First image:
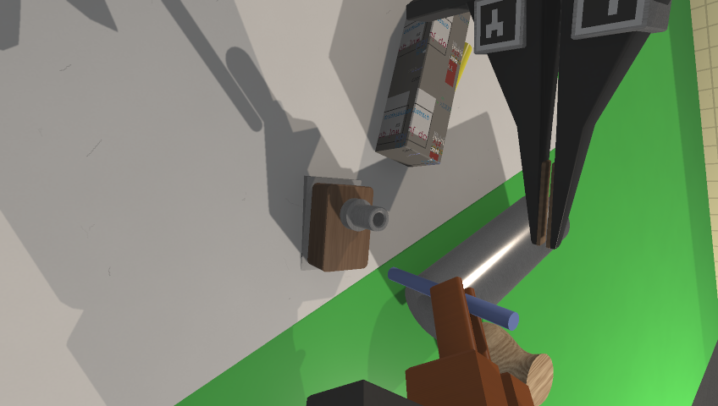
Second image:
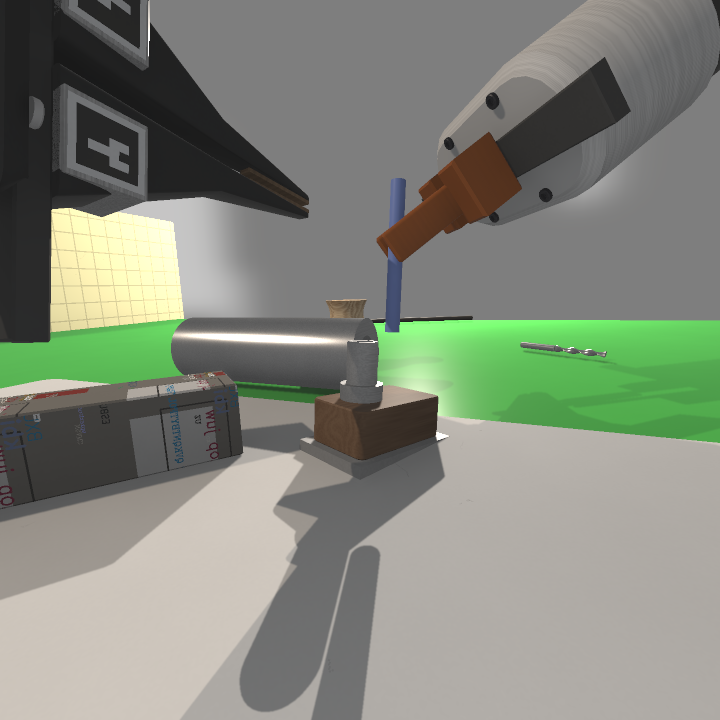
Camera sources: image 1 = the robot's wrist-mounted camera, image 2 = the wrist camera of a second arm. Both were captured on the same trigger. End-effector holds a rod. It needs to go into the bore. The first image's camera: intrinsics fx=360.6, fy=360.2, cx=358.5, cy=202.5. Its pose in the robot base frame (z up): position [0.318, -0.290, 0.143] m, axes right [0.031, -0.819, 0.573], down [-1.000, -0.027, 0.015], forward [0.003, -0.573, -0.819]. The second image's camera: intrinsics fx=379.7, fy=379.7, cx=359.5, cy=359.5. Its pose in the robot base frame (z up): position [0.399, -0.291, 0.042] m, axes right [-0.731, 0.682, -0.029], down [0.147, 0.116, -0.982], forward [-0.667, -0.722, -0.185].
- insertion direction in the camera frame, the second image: [-0.03, 0.99, 0.13]
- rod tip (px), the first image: (392, 273)
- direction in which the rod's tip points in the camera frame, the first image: [-0.57, -0.10, 0.82]
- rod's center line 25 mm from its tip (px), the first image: (436, 290)
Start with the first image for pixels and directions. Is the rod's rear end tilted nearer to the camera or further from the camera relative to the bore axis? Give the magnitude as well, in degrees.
0°
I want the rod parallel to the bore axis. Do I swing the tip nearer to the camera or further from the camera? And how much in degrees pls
0°
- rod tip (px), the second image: (392, 332)
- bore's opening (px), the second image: (363, 341)
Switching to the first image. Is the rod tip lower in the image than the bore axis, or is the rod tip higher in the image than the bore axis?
lower
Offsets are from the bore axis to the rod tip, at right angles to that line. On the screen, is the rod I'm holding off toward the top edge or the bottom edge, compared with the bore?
bottom
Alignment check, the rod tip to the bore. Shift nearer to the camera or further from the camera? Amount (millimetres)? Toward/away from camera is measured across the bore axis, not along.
nearer, 14 mm
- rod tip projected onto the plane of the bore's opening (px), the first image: (389, 272)
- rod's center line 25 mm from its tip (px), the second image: (394, 266)
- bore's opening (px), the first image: (379, 219)
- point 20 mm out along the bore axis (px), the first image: (412, 226)
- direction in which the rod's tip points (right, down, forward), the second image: [-0.03, 0.99, 0.13]
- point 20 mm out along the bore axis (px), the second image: (364, 280)
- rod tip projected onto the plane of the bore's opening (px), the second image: (391, 337)
